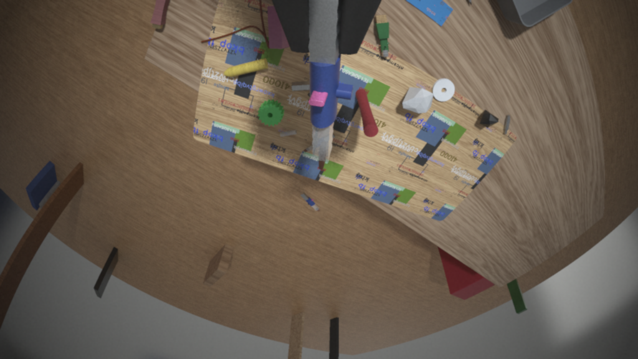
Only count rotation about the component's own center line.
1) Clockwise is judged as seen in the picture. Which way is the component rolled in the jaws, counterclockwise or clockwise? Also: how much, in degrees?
11 degrees clockwise
